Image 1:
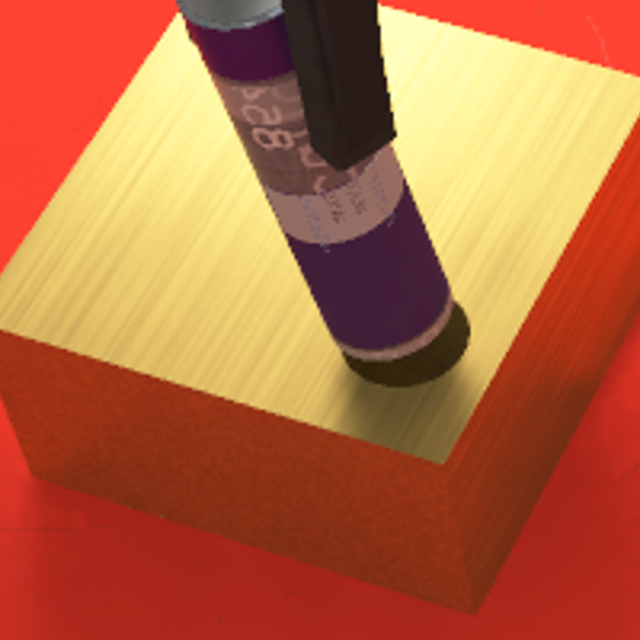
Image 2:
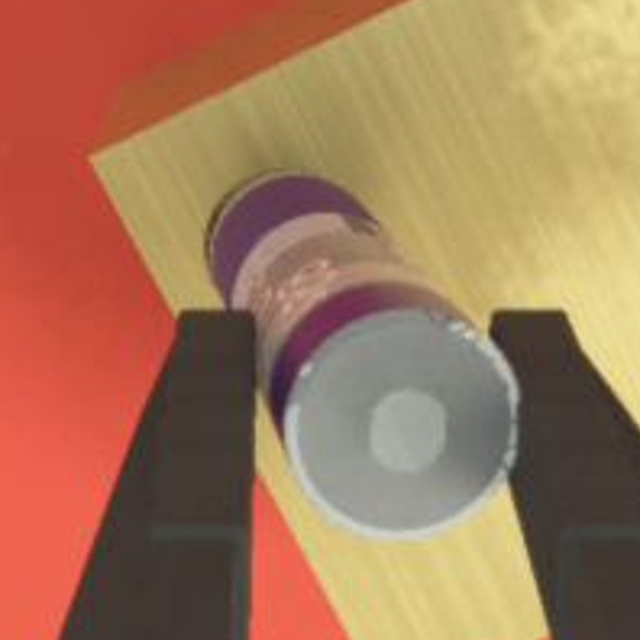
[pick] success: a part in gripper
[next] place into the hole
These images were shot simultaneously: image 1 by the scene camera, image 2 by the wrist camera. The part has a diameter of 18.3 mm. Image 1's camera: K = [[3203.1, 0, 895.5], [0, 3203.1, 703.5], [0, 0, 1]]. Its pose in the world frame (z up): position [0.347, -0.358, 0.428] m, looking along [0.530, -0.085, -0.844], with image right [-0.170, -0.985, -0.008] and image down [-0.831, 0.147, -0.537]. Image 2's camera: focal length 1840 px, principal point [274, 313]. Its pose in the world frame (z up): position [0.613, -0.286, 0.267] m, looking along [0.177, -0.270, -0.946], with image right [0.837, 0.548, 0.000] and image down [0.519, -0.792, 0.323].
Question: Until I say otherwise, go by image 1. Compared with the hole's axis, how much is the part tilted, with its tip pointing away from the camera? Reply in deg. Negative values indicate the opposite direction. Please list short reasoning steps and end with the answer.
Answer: Tip at [391, 312]
50 mm back along its center line: [280, 60]
If it were straight, that would be at [336, 64]
The difference has a component of 17.4 px away from the camera
At about 5.64 px/mm, that's 17.4 / 5.64 = 3.1 mm
Its rear end leans asin(3.1 / 50) = 4° that way, so its tip points towards the camera
So: -4

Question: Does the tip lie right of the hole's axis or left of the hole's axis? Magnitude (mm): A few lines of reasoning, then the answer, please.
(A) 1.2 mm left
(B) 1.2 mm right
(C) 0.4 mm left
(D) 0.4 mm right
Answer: Tip at [391, 312], hole at [404, 335]
Gap along the axis ≈ 5.4 mm
Pushed straight in, it lands at [396, 336]
Its miss has a component of 8.4 px left
Scale that way ≈ 7.02 px/mm
Offset = 8.4 / 7.02 = 1.2 mm
So: A

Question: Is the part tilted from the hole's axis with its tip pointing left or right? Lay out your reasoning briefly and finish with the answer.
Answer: Tip at [391, 312]
50 mm back along its center line: [280, 60]
If it were straight, that would be at [336, 64]
The difference has a component of 53.8 px left
At about 7.82 px/mm, that's 53.8 / 7.82 = 6.9 mm
Its rear end leans asin(6.9 / 50) = 8° that way, so its tip points right
So: right
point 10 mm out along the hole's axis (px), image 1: [395, 290]
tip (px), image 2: [293, 253]
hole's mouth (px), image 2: [287, 248]
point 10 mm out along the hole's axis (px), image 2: [287, 275]
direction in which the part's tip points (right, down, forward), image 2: [-0.12, -0.23, 0.96]
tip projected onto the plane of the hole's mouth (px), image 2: [292, 239]

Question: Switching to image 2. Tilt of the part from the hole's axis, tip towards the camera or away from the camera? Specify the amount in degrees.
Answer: away, 5°

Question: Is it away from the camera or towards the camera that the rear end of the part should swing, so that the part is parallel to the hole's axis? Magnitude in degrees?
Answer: away, 5°
